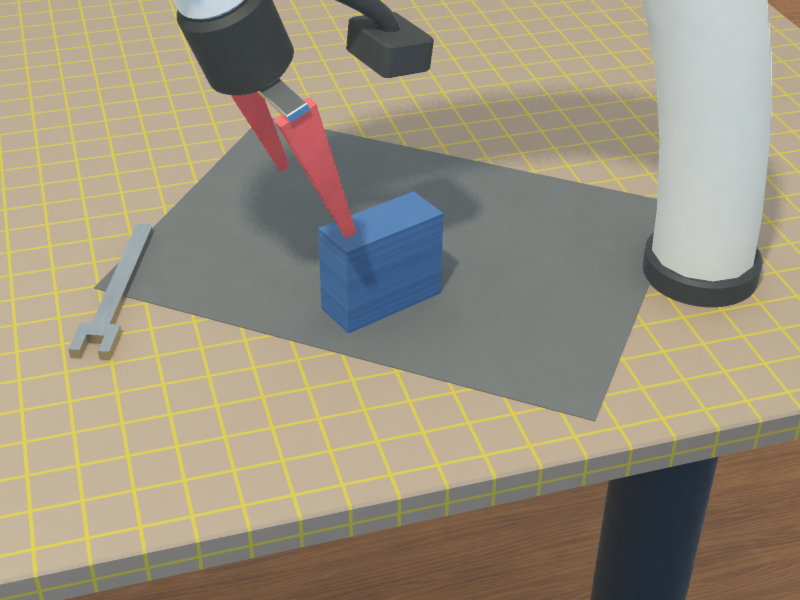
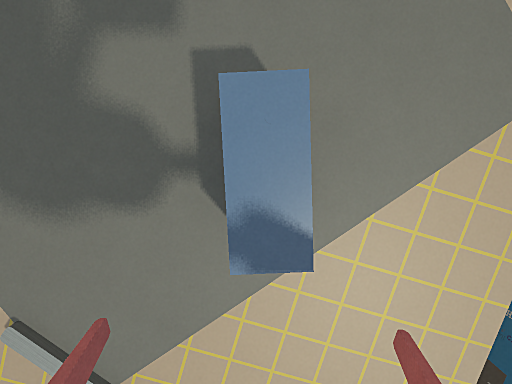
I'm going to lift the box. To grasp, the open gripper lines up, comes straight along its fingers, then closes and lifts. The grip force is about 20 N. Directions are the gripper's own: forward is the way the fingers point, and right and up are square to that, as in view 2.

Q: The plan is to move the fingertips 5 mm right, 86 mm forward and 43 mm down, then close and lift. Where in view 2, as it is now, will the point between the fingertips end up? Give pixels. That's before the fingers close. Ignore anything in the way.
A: (262, 261)

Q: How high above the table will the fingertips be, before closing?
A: 10 mm

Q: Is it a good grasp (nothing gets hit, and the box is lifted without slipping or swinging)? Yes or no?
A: No

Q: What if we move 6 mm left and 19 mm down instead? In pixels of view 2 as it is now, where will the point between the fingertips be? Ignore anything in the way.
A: (233, 366)

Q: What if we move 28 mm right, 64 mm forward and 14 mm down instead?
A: (306, 247)

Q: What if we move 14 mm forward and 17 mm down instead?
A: (251, 330)

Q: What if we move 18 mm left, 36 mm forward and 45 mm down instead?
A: (215, 327)

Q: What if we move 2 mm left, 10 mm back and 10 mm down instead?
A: (244, 378)

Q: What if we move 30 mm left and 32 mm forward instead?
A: (185, 263)

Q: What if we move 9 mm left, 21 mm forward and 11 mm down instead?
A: (230, 302)
